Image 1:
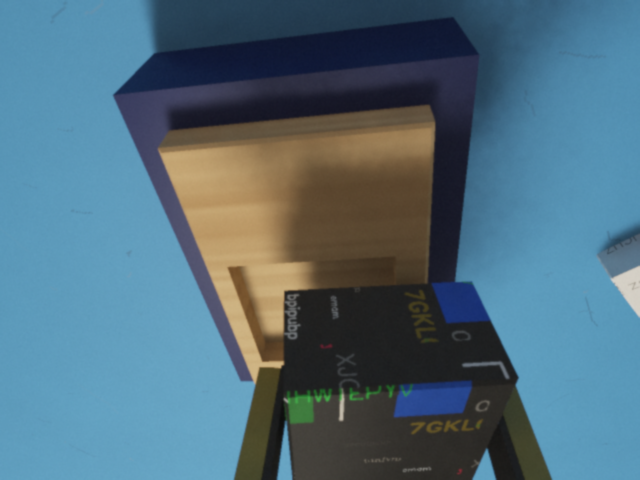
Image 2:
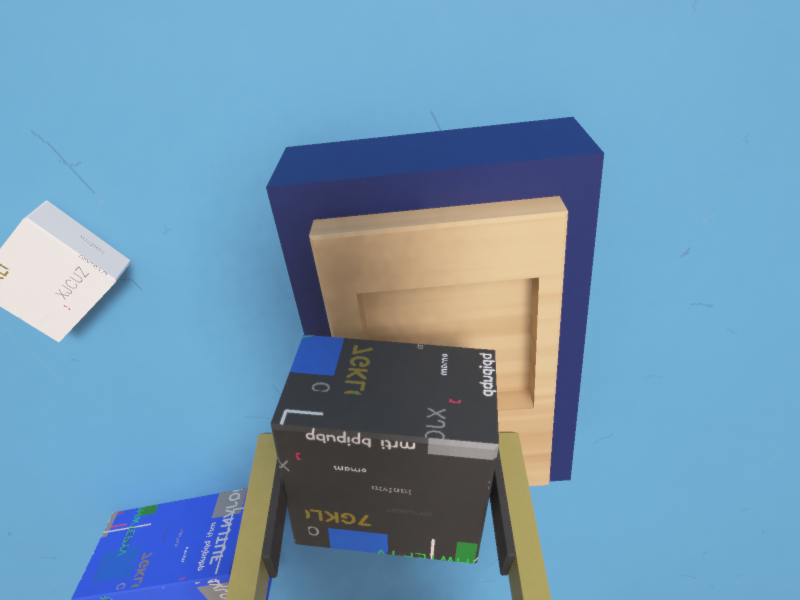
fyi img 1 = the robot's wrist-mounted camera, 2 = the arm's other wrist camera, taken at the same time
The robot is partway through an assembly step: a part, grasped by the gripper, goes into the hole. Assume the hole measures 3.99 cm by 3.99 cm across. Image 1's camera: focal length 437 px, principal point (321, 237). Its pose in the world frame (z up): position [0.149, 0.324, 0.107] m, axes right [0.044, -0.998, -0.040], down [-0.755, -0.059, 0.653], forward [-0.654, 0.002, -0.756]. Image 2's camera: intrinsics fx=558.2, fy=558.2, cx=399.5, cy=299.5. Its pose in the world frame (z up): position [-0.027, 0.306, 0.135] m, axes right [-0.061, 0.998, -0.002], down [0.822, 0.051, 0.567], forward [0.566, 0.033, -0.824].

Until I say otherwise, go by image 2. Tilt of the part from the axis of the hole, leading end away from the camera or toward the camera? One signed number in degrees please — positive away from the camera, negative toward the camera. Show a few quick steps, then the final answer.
Leading end at (397, 404)
20 mm back along its center line: (386, 481)
If it were straight, that would be at (397, 478)
The difference has a component of 3.0 px away from the camera
At about 3.27 px/mm, that's 3.0 / 3.27 = 0.9 mm
Its tail end leans asin(0.9 / 20) = 3° that way, so its leading end points toward the camera
So: -3

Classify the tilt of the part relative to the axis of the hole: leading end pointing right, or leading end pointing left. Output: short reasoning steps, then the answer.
Leading end at (397, 404)
20 mm back along its center line: (386, 481)
If it were straight, that would be at (397, 478)
The difference has a component of 10.9 px left
At about 5.08 px/mm, that's 10.9 / 5.08 = 2.1 mm
Its tail end leans asin(2.1 / 20) = 6° that way, so its leading end points right
So: Right

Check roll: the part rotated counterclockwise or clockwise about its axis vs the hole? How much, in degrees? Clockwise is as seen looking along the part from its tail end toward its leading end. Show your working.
Across its leading end, its midline runs from (315, 397) to (482, 412)
Matched to the hole, that would run from (316, 404) to (482, 405)
So it's rolled about 7° clockwise
So: Clockwise, 7°

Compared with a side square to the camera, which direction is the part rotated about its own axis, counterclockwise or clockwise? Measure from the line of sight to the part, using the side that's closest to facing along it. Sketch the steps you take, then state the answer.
Across its leading end, its midline runs from (315, 397) to (482, 412)
Square to the camera, that would run from (314, 392) to (480, 417)
So it's rolled about 5° counterclockwise
So: Counterclockwise

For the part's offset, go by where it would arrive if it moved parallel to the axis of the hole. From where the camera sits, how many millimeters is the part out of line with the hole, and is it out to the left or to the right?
13.1 mm, to the left

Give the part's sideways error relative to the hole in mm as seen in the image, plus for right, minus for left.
-13.1 mm

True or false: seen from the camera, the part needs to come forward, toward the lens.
True
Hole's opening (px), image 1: (320, 316)
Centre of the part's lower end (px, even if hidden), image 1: (372, 344)
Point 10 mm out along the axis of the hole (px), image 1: (318, 348)
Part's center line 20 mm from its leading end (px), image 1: (387, 424)
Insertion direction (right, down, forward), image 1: [0.04, -0.65, 0.76]
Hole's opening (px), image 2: (451, 355)
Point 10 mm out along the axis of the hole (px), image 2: (455, 384)
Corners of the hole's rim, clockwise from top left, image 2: (356, 293), (539, 277), (533, 408), (379, 420)
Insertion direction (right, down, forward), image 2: [0.00, -0.57, 0.82]
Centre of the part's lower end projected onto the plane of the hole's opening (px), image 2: (397, 370)
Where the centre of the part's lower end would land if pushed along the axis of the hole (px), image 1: (369, 305)

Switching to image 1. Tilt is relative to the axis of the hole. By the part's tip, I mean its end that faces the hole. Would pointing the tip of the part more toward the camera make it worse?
No

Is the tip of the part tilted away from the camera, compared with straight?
Yes

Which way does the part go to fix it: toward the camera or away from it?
Away from the camera, 4.4 mm.

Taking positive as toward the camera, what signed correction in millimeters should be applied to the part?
-4.4 mm
